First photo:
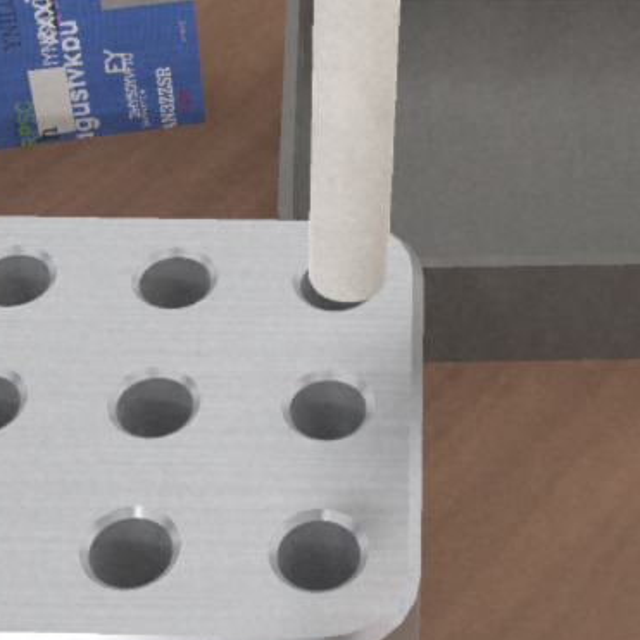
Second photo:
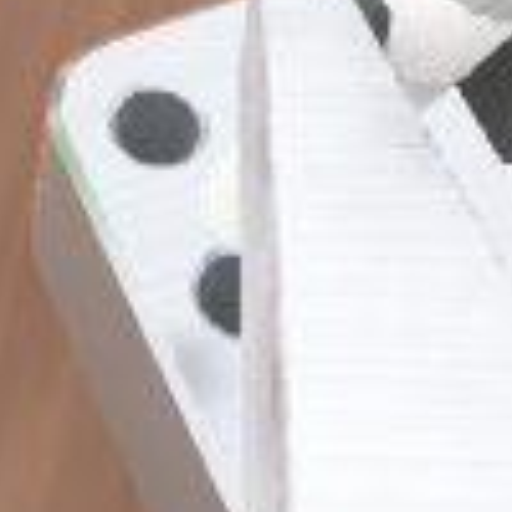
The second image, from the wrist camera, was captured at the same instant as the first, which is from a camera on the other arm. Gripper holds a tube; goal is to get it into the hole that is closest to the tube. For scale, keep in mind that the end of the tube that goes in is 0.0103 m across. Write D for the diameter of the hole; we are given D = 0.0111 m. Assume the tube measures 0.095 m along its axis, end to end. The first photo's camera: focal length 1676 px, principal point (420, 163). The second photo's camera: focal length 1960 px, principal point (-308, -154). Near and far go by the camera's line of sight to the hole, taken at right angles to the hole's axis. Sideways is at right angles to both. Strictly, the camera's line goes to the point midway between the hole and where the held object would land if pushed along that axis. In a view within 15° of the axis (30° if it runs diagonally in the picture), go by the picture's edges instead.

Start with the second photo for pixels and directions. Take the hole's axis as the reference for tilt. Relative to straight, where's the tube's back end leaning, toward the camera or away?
It's leaning toward the camera.
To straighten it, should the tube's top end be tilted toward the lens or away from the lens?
Away from the lens, 10 degrees.
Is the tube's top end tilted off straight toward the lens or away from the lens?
Toward the lens, 10 degrees.
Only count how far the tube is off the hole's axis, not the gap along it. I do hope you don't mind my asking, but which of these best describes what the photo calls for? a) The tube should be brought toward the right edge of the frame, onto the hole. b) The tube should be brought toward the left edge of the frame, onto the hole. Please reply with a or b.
a
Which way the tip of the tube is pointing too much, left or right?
It points too much to the left.
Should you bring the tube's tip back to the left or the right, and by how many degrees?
The right, 7°
